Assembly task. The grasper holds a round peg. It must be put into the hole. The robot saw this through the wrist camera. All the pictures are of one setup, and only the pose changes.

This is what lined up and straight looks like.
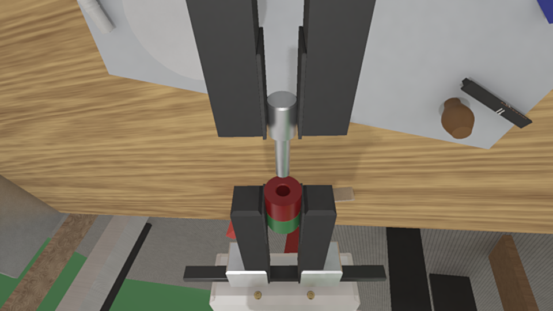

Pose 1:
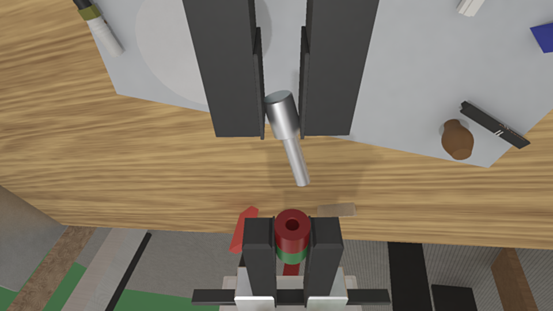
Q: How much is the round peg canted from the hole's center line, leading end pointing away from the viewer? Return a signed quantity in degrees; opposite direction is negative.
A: -12
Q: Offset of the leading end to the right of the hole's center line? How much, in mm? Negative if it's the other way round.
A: 3.5
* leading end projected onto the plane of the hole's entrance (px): [300, 222]
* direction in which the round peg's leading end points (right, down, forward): [0.29, 0.82, 0.50]

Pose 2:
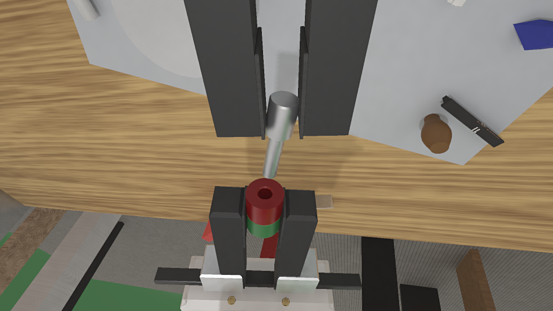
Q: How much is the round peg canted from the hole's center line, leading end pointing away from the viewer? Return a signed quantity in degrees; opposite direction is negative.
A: -1
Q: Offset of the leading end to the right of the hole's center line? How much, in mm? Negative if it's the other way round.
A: 1.1
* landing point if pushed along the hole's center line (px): [268, 190]
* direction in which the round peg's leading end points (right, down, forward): [-0.16, 0.70, 0.70]

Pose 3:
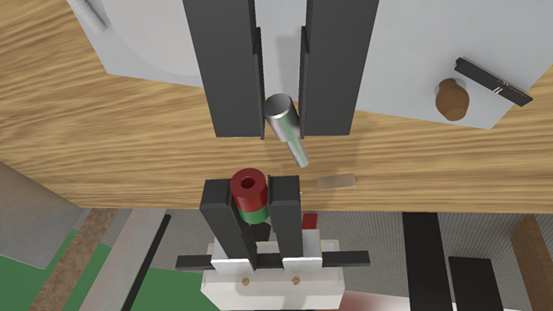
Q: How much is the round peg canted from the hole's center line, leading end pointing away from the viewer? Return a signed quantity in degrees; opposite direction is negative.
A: 6
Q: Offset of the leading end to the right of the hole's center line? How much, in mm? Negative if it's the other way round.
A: 24.1
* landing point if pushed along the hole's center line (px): [303, 179]
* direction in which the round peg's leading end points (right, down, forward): [0.31, 0.51, 0.80]

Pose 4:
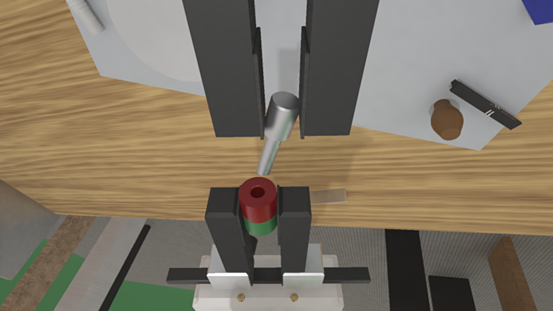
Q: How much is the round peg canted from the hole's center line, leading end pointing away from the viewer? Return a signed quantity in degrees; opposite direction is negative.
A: 3
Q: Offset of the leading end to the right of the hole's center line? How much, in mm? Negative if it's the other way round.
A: 3.3
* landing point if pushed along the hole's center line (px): [265, 189]
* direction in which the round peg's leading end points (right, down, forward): [-0.24, 0.66, 0.72]

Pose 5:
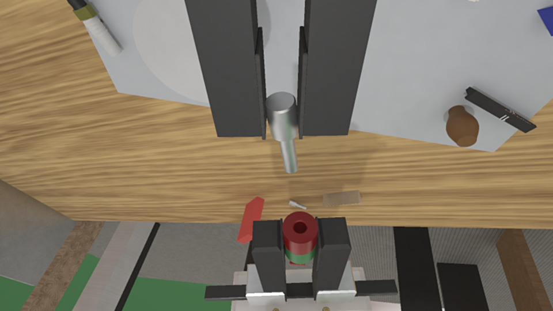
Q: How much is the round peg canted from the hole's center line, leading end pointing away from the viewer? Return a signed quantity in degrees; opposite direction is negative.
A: 3
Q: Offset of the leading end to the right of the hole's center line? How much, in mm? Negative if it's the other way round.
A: -3.3
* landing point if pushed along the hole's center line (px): [292, 207]
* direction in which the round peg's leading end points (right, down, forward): [0.14, 0.62, 0.78]

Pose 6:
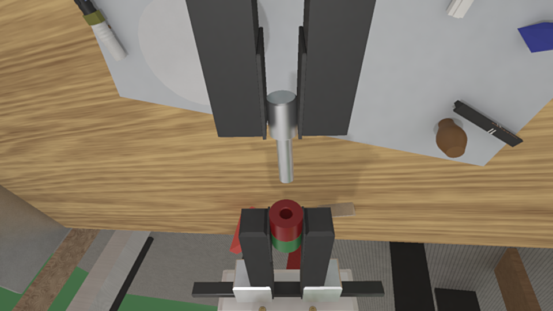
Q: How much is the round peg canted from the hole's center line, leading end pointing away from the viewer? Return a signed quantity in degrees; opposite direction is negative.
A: -5
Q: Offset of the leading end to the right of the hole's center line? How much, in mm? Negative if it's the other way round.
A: 0.4
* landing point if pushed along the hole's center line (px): [287, 221]
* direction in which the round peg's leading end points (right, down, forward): [0.07, 0.77, 0.63]

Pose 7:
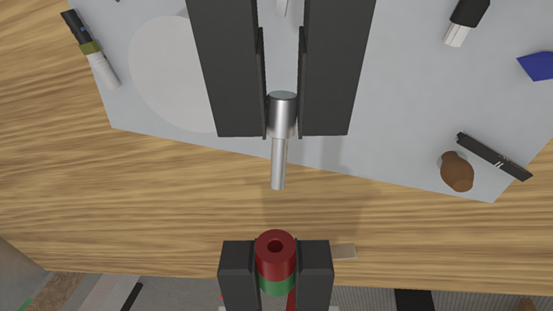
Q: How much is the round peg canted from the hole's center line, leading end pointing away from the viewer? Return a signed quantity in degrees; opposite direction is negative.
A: -7
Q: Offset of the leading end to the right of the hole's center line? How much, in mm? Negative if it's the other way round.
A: 1.6
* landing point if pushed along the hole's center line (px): [278, 226]
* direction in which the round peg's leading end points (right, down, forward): [-0.05, 0.88, 0.48]
